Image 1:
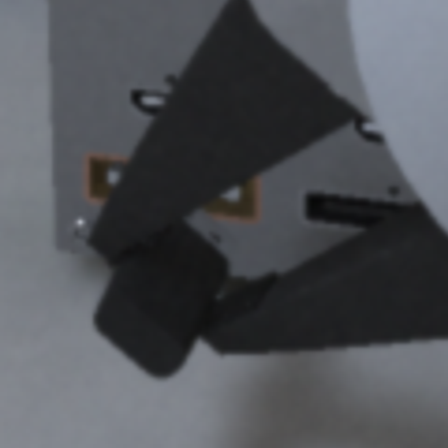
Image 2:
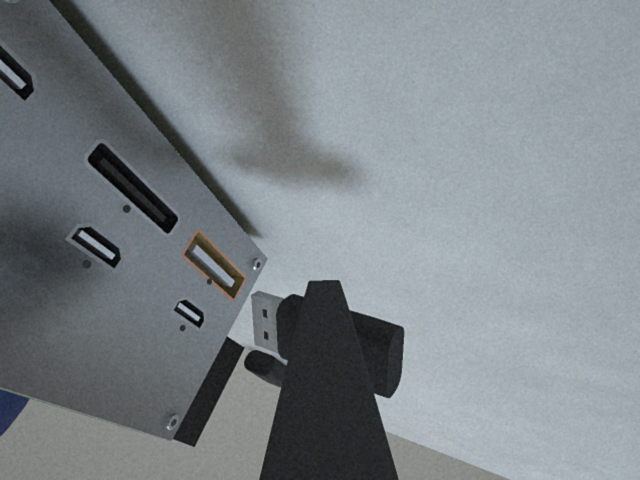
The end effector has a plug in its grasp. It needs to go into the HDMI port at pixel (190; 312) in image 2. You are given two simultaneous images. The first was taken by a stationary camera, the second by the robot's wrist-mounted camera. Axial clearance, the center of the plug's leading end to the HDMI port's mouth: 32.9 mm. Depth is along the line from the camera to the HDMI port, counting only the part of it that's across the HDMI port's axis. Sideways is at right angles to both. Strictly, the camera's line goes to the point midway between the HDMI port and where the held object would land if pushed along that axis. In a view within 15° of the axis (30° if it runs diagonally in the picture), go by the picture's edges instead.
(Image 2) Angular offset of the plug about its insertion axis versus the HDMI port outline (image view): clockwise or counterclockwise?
clockwise
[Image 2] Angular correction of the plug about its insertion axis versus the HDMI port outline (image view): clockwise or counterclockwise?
counterclockwise
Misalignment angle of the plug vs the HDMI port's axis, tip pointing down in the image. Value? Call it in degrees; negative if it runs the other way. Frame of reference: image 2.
-0.4
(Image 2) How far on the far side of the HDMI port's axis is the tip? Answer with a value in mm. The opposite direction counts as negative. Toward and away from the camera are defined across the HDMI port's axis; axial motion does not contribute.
-13.1
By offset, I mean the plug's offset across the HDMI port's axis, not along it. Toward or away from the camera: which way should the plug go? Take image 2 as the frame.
Away from the camera
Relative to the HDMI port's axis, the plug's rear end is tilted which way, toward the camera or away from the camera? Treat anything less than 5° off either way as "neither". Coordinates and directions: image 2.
neither
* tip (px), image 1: x=199, y=220
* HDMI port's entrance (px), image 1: x=171, y=105
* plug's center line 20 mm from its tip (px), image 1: x=167, y=282
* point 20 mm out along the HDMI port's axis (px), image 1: x=139, y=160
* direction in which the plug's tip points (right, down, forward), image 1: [0.31, -0.52, 0.79]
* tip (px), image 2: x=257, y=316
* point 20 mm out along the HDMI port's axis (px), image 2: x=240, y=330
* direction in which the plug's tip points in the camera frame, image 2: [-0.84, -0.18, 0.51]
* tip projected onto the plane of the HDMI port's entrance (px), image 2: x=168, y=286
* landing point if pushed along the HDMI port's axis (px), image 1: x=249, y=126
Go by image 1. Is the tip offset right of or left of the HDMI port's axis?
right
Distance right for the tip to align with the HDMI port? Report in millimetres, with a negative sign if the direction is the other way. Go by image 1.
-13.5
